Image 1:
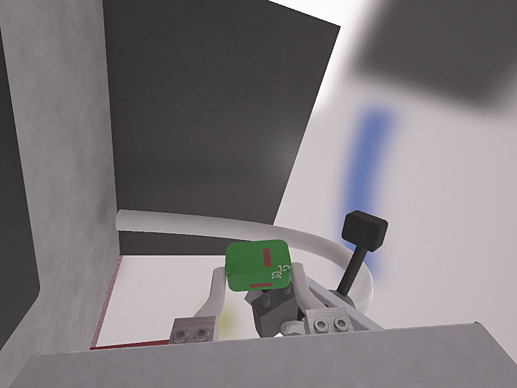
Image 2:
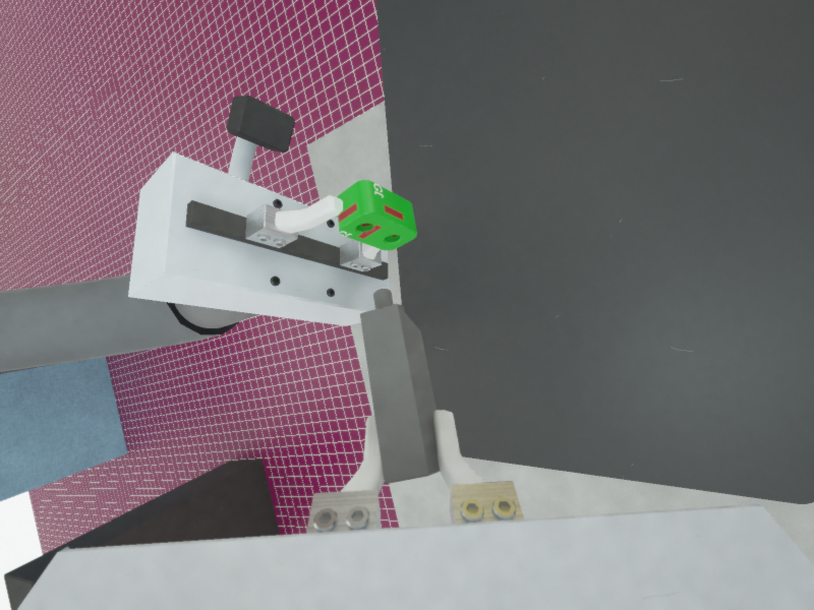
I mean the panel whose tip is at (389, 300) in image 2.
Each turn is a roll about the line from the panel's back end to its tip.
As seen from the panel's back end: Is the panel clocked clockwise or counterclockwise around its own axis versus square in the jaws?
counterclockwise

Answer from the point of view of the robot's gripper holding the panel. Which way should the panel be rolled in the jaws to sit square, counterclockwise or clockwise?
clockwise

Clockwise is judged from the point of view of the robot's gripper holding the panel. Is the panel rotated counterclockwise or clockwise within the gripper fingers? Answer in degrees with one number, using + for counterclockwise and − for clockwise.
+14

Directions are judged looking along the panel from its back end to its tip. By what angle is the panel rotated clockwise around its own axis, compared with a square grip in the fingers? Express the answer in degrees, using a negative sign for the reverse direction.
-14
